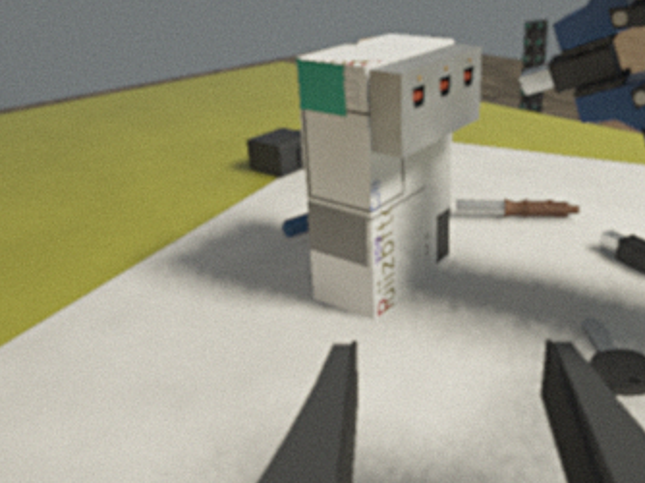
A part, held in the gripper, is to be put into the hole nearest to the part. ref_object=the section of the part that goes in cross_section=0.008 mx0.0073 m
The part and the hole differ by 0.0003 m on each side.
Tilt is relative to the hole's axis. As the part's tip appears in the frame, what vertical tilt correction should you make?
Tip tilted up
